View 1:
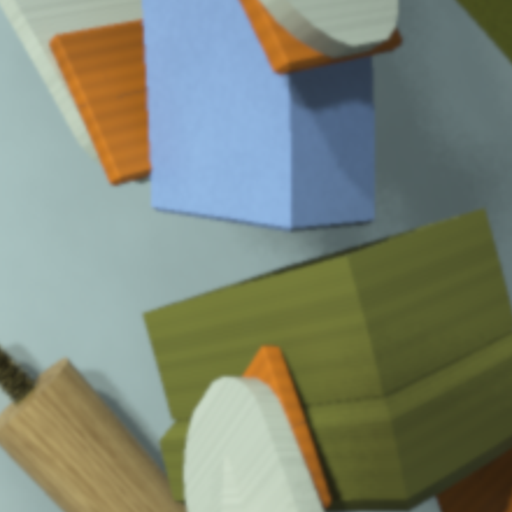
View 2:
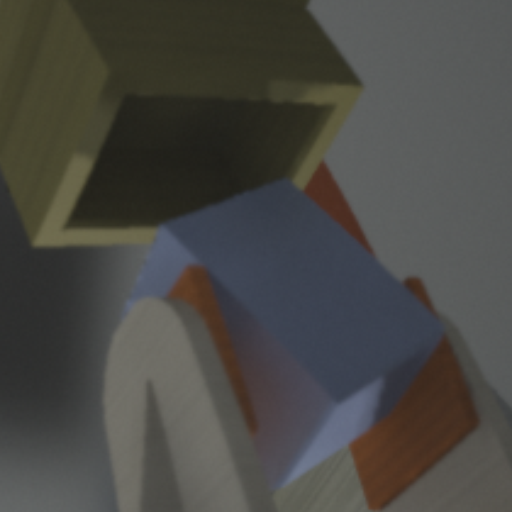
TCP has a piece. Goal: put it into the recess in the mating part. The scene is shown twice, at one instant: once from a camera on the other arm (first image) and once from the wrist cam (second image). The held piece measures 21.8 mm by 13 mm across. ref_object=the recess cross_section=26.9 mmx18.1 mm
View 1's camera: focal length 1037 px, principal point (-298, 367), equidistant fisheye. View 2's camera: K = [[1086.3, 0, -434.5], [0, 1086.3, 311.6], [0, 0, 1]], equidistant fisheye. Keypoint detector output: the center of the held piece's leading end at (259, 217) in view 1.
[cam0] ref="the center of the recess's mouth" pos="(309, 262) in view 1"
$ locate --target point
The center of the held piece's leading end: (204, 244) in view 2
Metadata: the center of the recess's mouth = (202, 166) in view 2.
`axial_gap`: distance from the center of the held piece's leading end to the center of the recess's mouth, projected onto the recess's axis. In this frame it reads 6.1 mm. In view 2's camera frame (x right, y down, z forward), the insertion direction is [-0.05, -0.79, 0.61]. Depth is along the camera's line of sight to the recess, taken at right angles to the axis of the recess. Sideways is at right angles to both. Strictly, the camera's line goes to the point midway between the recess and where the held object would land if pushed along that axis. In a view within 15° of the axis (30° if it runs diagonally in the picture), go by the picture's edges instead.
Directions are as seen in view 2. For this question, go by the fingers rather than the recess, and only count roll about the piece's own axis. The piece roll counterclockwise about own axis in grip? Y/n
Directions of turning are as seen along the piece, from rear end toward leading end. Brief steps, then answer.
Across its leading end, its midline runs from (185, 285) to (223, 200)
Square in the fingers, that would run from (184, 285) to (224, 200)
So it's rolled about 2° counterclockwise
Answer: yes

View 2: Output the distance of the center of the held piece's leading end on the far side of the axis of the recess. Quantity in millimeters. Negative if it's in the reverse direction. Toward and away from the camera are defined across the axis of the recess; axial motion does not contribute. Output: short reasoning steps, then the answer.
View 2: leading end at (204, 244), recess at (202, 166)
View 1: leading end at (259, 217), recess at (309, 262)
Let g be the gap along the axis, d the offset away from view 2's camera, and s the offset to the right in view 2
s ≈ -3.8 mm
In view 2 it looks 7.2 mm out along the axis: 0.82 g + 0.58 d + 0.01 s = 7.2
In view 1 it looks 6.0 mm out along the axis: 1.0 g - 0.02 d = 6.0
Solving: g = 6.1 mm, d = 3.9 mm
Answer: +3.9

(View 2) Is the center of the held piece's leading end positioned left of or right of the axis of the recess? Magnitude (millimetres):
left, 3.8 mm

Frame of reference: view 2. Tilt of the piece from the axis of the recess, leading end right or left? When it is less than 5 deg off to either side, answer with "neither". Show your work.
Leading end at (204, 244)
20 mm back along its center line: (332, 373)
If it were straight, that would be at (277, 404)
The difference has a component of 63.4 px right
At about 9.85 px/mm, that's 63.4 / 9.85 = 6.4 mm
Its rear end leans asin(6.4 / 20) = 19° that way, so its leading end points left
Answer: left
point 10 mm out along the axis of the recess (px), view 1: (281, 173)
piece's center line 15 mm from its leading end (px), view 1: (256, 73)
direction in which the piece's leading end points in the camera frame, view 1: [0.08, 0.97, 0.24]
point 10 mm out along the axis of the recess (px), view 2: (240, 238)
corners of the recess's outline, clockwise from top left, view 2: (127, 98), (331, 108), (262, 222), (68, 225)
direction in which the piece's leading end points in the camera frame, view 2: [-0.37, -0.65, 0.66]
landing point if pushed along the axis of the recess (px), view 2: (183, 201)
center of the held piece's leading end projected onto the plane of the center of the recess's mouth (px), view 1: (276, 273)
